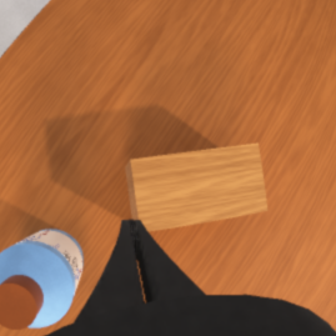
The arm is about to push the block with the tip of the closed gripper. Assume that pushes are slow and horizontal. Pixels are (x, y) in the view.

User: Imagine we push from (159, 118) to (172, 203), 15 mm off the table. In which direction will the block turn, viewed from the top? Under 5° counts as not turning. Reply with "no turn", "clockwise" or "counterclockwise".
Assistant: counterclockwise
